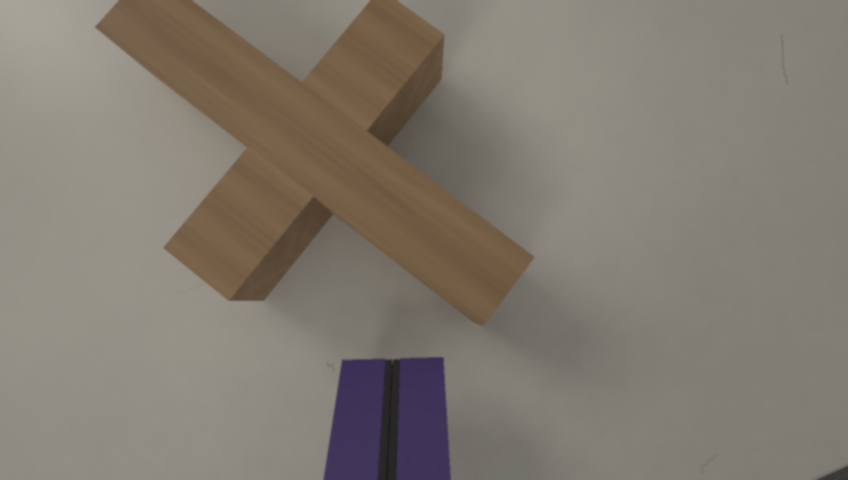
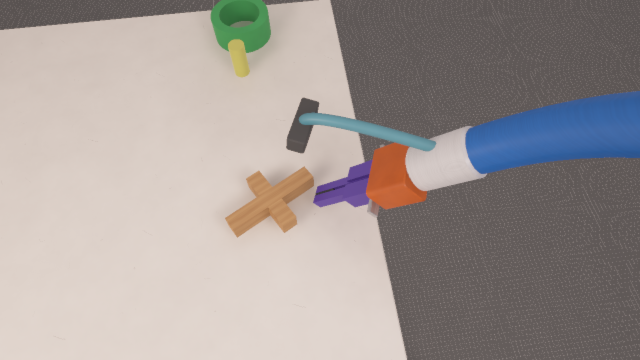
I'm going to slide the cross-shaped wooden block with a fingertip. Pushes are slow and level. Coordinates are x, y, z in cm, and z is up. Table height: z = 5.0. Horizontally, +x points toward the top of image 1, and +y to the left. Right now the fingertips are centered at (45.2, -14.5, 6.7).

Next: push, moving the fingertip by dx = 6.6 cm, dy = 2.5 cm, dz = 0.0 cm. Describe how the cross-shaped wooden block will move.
It slides along with almost no turn.

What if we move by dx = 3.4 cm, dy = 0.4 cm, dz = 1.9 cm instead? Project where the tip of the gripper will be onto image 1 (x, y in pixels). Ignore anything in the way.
(376, 251)

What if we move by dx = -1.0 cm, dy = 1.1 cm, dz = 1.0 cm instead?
(350, 419)

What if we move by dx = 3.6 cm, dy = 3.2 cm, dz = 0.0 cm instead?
(290, 253)
